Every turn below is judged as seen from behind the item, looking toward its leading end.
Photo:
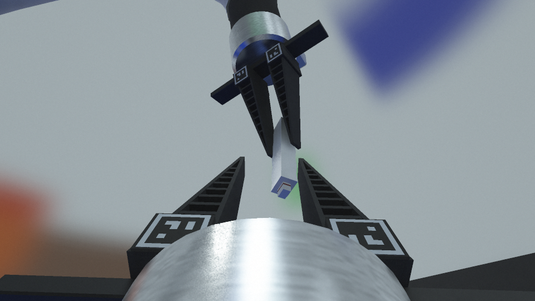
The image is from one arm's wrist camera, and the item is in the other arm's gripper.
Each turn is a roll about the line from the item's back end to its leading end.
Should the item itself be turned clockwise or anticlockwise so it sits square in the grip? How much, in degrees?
30.7° anticlockwise
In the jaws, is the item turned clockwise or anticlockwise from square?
clockwise
